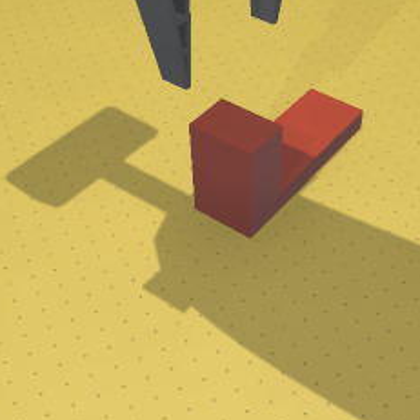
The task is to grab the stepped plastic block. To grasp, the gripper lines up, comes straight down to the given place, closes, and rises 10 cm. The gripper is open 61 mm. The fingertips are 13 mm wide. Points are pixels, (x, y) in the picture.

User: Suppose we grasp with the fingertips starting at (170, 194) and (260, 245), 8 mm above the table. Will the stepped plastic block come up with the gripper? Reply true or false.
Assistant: true
